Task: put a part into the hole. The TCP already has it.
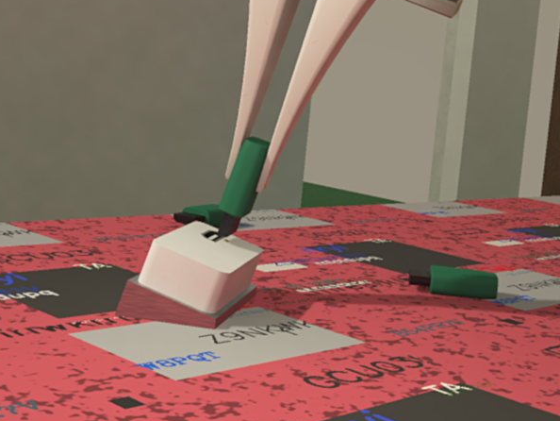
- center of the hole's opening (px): (213, 235)
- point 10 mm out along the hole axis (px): (222, 211)
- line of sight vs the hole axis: 76.4°
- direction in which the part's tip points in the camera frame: [-0.36, 0.93, 0.11]
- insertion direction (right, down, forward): [-0.37, 0.93, 0.09]
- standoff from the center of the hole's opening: 2 mm
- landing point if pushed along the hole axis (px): (224, 237)
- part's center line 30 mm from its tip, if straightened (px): (254, 159)
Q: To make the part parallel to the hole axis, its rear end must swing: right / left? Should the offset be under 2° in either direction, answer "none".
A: none
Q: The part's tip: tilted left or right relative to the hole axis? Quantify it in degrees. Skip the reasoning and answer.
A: right, 0.7°
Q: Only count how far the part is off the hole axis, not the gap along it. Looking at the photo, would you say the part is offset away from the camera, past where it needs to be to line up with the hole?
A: Yes
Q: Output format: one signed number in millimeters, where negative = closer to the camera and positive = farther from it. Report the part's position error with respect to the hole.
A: 3
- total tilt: 1.1°
